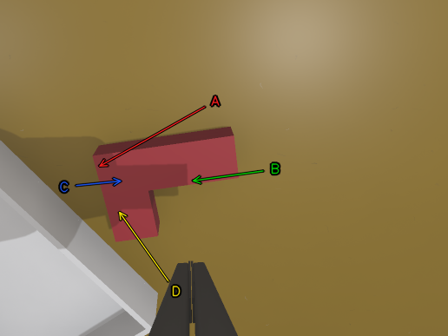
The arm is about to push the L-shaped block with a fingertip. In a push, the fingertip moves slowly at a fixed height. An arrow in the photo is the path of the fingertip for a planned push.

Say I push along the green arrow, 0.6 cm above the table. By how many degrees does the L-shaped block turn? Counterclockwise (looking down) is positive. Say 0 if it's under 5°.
0
